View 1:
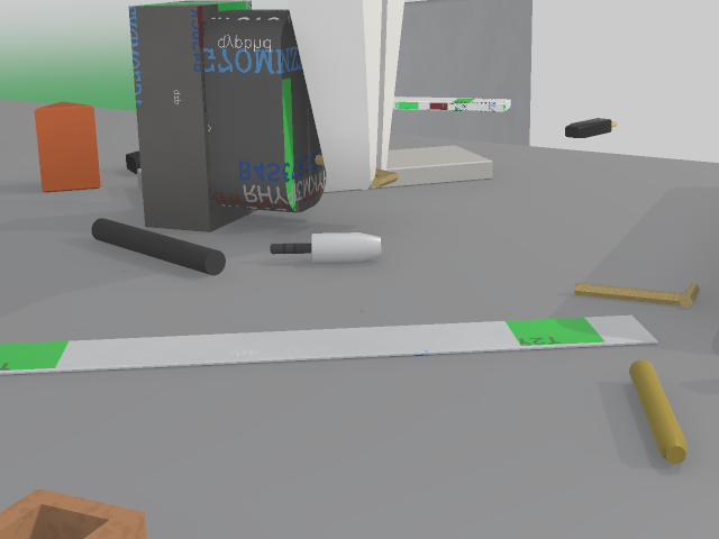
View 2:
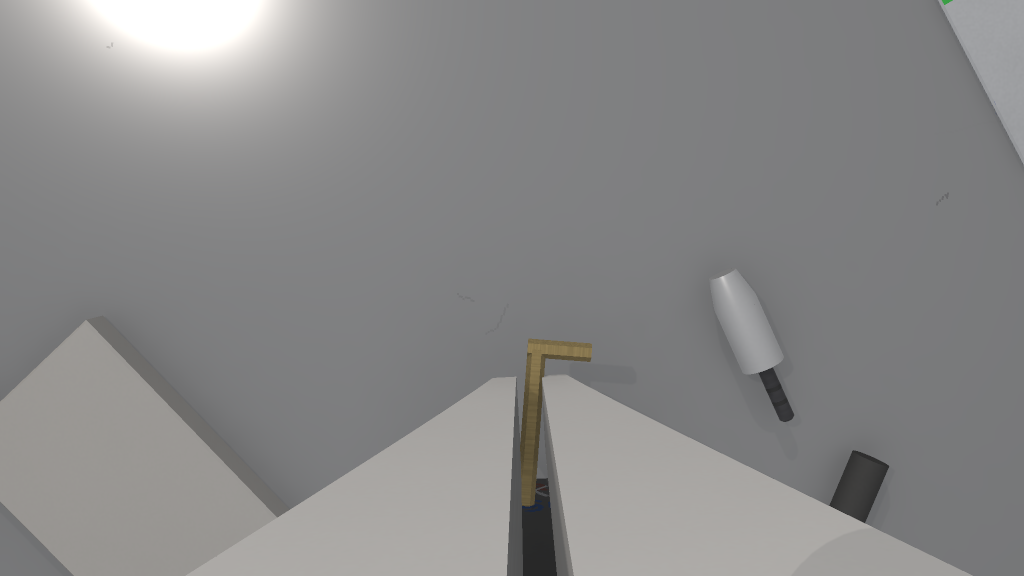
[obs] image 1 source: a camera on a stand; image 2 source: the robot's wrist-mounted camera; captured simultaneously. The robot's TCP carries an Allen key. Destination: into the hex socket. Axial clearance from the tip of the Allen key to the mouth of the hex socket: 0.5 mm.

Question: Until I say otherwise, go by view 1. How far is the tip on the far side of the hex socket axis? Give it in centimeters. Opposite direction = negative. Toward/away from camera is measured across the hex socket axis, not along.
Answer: 0.0
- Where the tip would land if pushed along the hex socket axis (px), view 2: [525, 506]

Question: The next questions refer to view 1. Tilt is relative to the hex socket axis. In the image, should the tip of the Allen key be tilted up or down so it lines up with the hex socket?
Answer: down

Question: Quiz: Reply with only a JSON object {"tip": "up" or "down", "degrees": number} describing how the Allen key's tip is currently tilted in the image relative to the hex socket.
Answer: {"tip": "up", "degrees": 9.4}
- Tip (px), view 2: [525, 504]

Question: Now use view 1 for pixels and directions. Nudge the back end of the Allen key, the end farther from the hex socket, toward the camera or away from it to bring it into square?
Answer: Away from it

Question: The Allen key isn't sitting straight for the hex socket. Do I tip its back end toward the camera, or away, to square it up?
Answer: Away
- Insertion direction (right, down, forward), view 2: [0.06, 0.99, 0.09]
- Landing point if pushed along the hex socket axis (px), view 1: [315, 158]
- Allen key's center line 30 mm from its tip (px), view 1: [386, 175]
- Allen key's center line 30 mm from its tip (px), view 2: [536, 359]
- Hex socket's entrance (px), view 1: [315, 159]
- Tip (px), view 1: [317, 158]
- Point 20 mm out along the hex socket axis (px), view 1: [364, 161]
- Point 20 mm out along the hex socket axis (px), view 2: [520, 412]
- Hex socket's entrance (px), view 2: [525, 506]

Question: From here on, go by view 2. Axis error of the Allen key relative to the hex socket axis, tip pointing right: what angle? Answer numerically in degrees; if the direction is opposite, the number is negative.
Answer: -7.7
